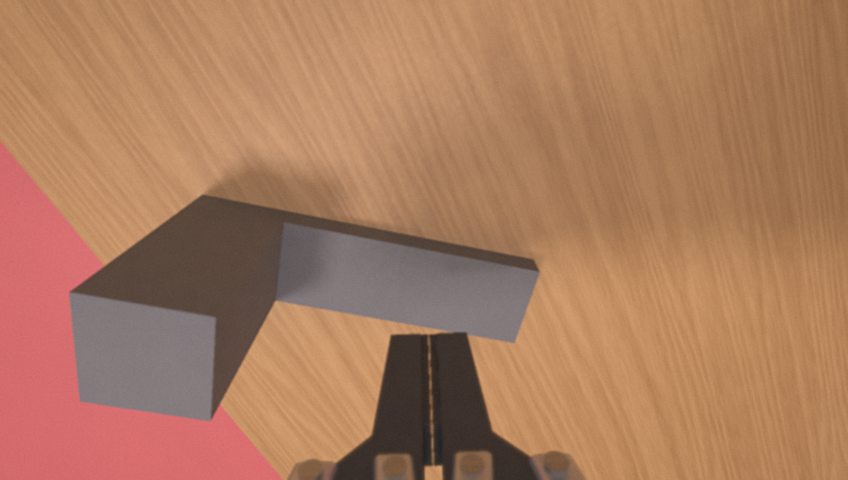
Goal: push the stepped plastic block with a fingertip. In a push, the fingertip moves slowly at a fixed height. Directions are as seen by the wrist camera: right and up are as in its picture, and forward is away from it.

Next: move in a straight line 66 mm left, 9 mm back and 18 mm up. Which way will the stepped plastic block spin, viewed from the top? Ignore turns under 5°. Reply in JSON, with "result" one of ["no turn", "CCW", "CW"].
{"result": "CCW"}

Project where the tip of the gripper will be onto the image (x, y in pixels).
(172, 290)

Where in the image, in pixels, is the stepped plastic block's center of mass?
(276, 285)

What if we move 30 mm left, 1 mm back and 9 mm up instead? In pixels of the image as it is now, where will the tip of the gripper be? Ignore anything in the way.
(317, 318)
